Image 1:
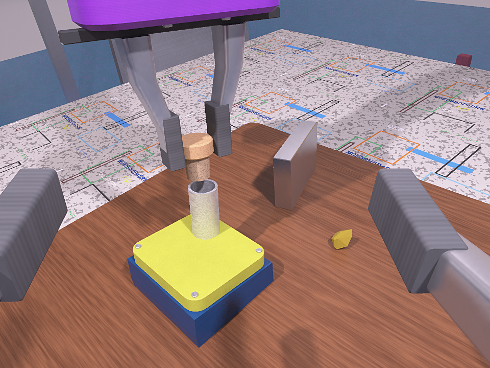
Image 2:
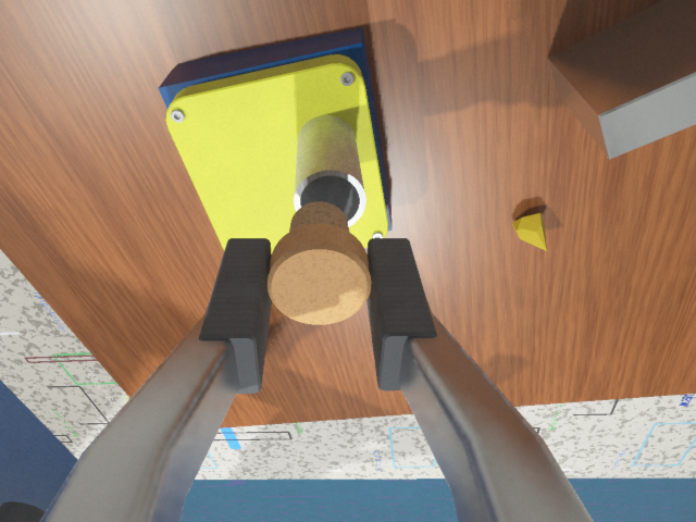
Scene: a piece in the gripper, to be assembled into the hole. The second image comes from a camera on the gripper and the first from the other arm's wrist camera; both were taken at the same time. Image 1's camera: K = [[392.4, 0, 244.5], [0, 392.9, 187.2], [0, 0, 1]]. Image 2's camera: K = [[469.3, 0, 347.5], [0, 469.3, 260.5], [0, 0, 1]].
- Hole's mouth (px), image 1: (202, 186)
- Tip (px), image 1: (198, 175)
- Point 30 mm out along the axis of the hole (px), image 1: (199, 148)
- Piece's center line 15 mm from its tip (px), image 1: (196, 156)
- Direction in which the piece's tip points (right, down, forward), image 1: [0.05, 0.87, 0.49]
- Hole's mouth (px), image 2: (330, 202)
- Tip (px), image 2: (319, 227)
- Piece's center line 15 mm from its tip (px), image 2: (319, 258)
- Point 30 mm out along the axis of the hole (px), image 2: (333, 266)
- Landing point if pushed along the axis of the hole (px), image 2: (319, 207)
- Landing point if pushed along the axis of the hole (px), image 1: (199, 188)

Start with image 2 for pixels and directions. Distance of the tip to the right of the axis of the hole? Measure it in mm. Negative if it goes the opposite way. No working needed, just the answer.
-3.3

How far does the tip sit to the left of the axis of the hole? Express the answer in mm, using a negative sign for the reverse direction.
3.3

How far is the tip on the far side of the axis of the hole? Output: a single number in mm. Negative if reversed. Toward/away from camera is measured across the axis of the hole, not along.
1.6

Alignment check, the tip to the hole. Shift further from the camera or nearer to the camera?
Nearer

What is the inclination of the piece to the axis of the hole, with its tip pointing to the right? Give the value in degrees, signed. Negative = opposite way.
0.5

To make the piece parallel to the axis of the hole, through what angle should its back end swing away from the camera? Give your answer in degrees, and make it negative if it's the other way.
3.6

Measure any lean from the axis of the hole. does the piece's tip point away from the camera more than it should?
yes
